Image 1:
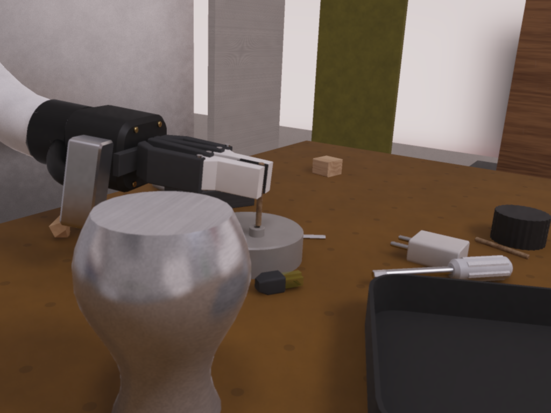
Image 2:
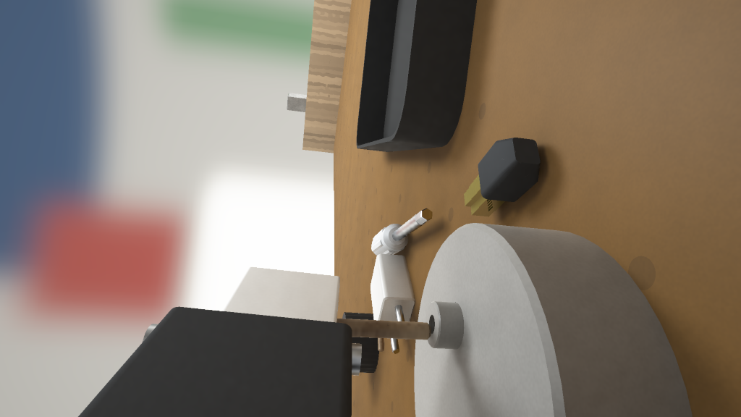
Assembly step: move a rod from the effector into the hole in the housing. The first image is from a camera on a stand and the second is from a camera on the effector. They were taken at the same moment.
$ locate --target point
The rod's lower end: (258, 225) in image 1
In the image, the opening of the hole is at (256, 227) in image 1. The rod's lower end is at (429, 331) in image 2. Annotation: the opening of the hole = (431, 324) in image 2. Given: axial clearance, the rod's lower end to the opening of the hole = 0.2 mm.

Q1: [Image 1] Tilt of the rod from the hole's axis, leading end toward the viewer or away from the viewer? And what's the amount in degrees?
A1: 1 degree toward

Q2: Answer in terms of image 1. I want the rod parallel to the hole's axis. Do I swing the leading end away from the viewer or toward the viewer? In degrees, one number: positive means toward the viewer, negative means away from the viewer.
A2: -1

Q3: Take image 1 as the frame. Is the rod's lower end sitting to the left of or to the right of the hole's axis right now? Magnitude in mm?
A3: 1 mm right

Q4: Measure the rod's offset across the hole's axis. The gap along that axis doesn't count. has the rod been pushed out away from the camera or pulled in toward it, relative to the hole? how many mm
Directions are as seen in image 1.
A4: pushed out away from the camera, 2 mm
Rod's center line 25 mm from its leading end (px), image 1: (259, 195)
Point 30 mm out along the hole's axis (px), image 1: (258, 190)
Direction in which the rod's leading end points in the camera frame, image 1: [-0.06, 0.95, 0.29]
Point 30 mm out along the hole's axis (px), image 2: (321, 318)
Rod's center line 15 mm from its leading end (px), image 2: (375, 328)
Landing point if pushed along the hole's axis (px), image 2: (430, 331)
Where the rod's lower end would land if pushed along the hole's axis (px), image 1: (258, 226)

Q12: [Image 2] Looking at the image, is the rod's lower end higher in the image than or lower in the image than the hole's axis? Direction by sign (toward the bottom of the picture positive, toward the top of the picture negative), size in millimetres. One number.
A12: 2

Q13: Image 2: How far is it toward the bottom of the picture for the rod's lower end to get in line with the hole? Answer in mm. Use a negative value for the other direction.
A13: -2
